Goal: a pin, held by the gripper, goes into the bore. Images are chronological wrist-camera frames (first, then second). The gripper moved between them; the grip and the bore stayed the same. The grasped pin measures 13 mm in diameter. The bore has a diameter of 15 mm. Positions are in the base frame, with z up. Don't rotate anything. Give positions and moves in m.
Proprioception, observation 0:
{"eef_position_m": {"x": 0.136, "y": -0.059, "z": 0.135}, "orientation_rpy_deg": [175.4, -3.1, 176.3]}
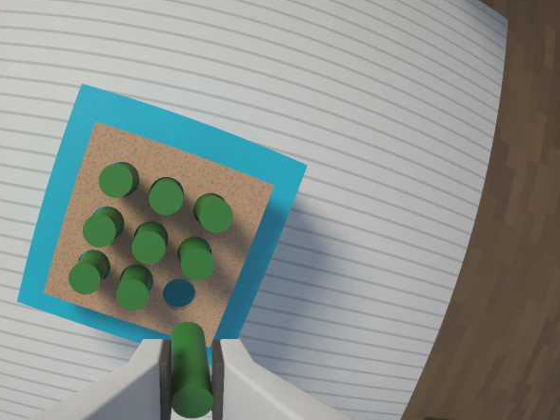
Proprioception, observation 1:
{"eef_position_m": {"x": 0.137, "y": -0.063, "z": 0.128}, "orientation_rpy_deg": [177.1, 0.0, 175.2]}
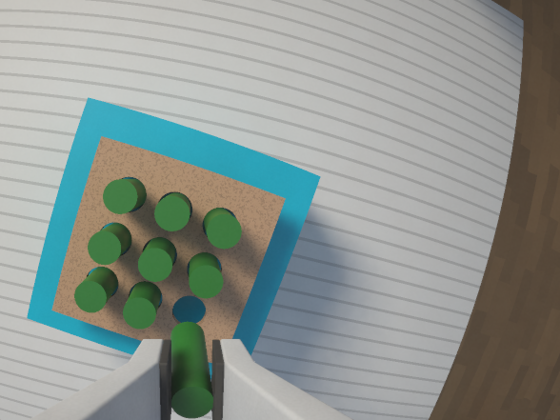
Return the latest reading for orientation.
[177.1, 0.0, 175.2]

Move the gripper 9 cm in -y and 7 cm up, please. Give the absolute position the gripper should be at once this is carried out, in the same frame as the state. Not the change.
{"x": 0.137, "y": -0.153, "z": 0.198}

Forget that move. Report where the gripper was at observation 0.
{"x": 0.136, "y": -0.059, "z": 0.135}
